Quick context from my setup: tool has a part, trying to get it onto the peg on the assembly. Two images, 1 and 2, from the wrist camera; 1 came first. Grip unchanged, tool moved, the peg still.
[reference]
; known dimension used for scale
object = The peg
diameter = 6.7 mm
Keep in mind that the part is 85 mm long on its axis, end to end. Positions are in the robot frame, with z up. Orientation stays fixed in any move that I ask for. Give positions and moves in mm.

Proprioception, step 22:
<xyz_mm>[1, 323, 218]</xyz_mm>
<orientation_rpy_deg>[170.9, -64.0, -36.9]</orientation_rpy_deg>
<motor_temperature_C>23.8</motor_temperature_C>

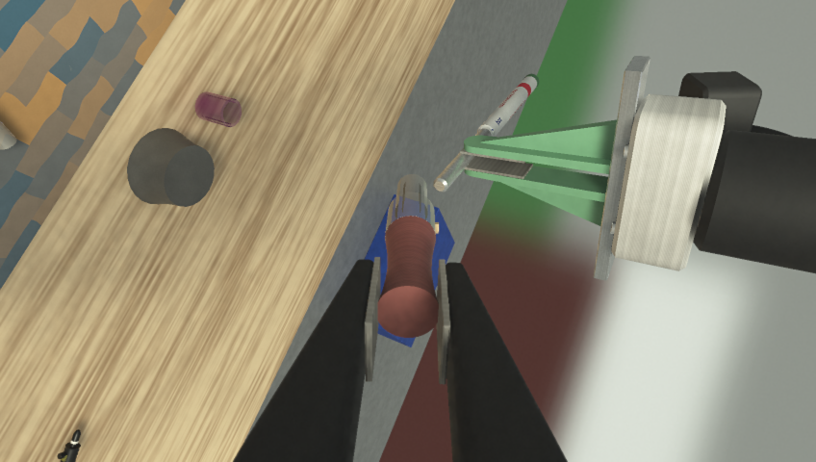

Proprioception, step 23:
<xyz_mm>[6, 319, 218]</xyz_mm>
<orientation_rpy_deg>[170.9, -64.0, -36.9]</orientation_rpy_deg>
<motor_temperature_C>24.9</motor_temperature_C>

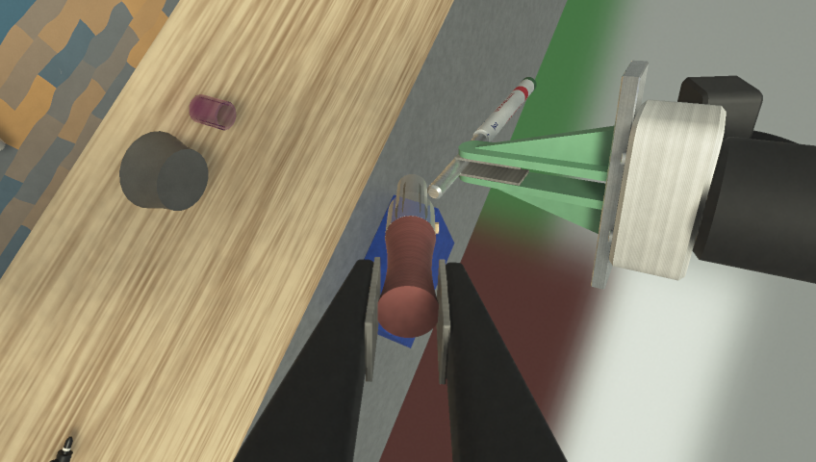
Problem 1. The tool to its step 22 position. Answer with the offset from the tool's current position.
[-5, 4, 0]
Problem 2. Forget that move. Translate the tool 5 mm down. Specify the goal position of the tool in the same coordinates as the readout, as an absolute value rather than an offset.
[6, 319, 213]
